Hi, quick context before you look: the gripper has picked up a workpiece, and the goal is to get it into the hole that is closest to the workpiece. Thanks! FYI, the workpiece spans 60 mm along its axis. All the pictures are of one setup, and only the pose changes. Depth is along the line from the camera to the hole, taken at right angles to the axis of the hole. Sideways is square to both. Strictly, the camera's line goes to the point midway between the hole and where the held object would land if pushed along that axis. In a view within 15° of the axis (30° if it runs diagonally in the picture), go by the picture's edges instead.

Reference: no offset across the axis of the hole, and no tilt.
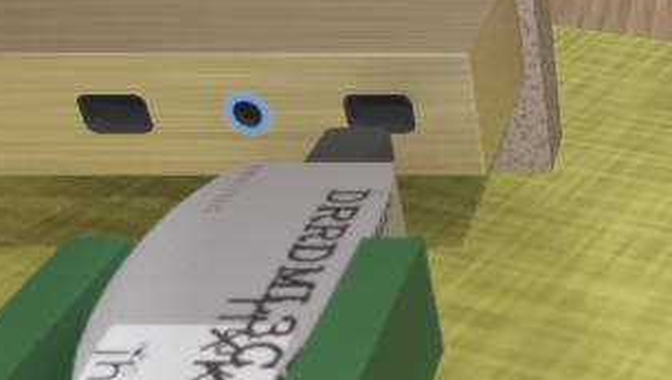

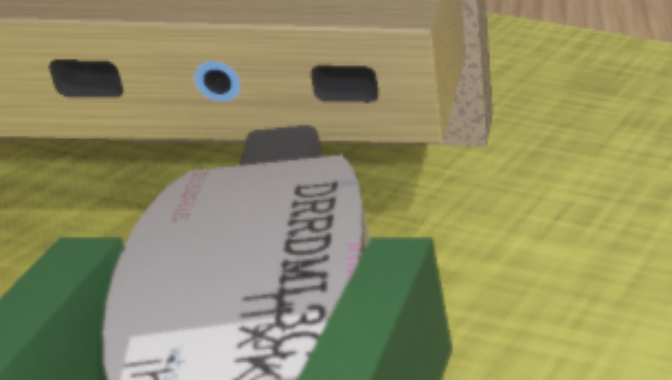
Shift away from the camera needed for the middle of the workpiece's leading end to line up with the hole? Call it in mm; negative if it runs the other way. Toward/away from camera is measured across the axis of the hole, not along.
+1

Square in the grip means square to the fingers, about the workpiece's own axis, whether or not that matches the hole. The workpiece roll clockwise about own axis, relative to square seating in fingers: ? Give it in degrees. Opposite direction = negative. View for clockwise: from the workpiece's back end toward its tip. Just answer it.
0

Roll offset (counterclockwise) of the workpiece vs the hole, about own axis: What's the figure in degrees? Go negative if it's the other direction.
+4

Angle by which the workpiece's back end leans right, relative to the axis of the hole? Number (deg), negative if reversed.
+7

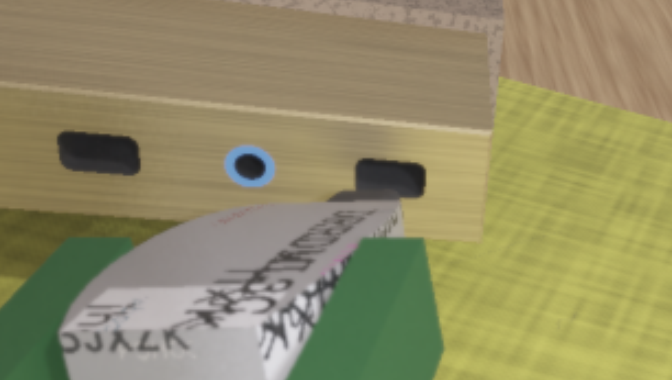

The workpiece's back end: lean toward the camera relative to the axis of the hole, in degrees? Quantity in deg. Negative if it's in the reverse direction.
+13

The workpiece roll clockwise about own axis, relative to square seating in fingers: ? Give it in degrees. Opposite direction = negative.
-1

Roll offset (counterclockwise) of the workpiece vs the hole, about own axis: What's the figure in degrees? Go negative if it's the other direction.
+12

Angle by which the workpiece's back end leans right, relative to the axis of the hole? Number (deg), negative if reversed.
-15

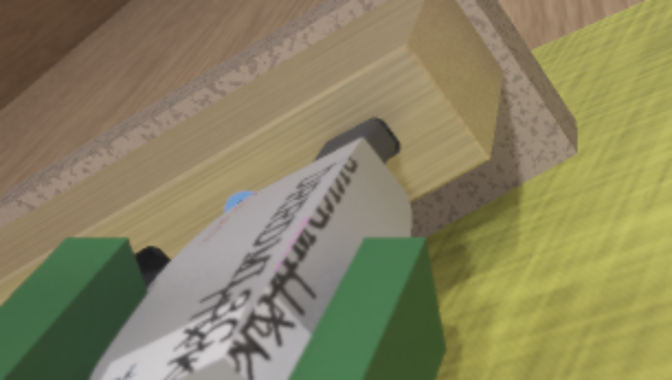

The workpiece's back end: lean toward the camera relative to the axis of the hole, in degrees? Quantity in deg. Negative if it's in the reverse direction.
-7

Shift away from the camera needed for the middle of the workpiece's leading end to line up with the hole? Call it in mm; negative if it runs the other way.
+1

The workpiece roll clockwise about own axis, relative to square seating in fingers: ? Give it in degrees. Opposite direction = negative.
-27

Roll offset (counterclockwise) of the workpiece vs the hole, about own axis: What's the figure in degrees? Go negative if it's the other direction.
0

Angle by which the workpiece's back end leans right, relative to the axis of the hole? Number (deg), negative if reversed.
-5

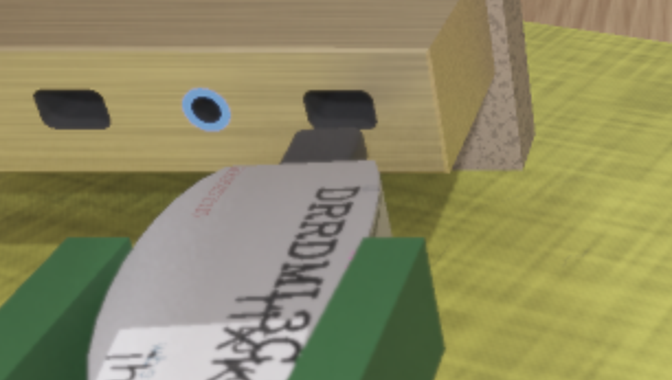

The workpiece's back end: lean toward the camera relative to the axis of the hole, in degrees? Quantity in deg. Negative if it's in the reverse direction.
+4

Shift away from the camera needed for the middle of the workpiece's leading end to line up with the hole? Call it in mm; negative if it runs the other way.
0

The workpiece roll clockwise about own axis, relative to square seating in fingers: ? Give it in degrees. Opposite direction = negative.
0

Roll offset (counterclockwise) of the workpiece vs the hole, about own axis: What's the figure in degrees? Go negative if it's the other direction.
0

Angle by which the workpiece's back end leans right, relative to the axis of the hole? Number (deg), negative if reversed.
+4

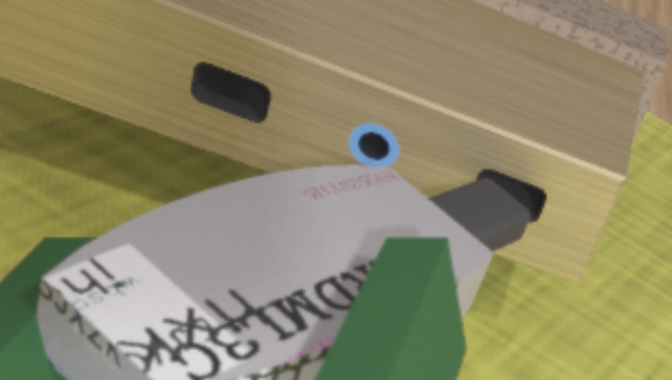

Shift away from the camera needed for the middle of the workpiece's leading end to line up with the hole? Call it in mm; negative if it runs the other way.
0

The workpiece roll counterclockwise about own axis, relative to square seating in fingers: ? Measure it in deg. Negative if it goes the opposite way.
-30

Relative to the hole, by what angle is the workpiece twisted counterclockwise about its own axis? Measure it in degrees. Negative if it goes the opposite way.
-3

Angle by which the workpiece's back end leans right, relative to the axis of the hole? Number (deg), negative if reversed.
-30
